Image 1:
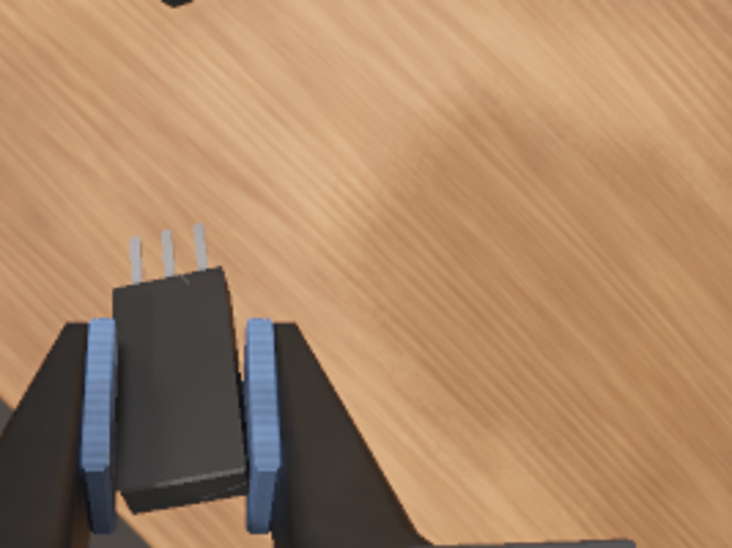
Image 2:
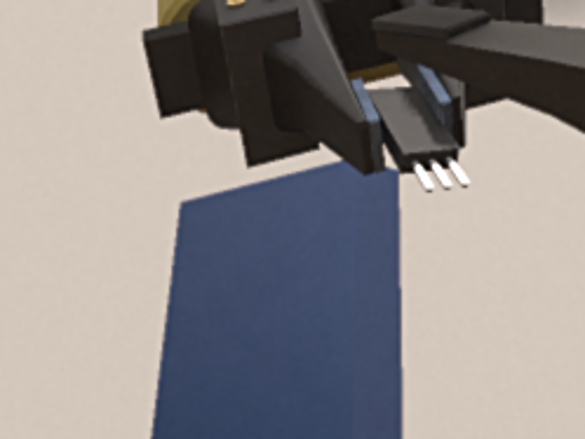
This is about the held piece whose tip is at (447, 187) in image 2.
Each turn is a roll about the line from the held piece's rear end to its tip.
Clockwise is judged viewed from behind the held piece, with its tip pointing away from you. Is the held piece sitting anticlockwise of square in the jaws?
Yes
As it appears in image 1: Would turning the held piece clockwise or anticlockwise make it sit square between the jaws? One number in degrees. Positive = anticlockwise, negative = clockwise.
-13
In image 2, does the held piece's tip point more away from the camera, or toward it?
Toward
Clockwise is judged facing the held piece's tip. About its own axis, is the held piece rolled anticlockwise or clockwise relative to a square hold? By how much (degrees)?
Clockwise, 13°
